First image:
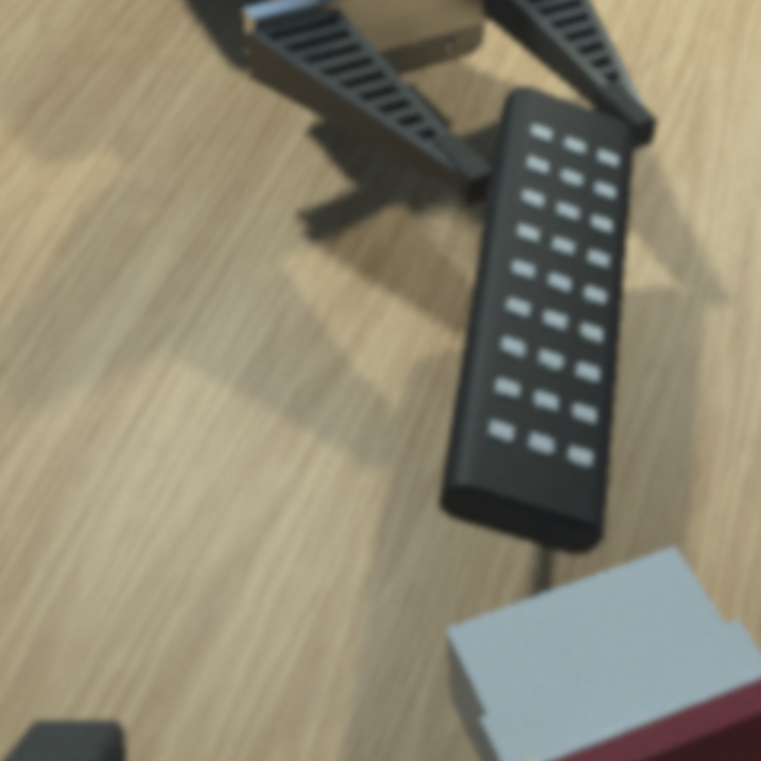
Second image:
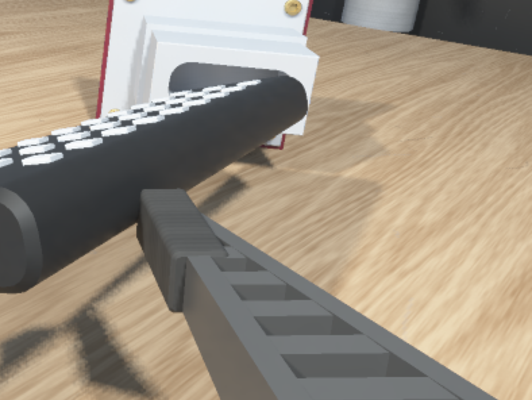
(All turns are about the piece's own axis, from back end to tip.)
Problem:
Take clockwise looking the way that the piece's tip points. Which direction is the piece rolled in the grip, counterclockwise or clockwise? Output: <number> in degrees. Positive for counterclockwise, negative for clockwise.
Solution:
13
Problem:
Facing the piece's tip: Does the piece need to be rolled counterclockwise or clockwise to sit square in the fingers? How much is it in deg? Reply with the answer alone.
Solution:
Counterclockwise, 13°
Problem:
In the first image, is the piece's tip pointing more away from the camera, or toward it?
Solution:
Toward
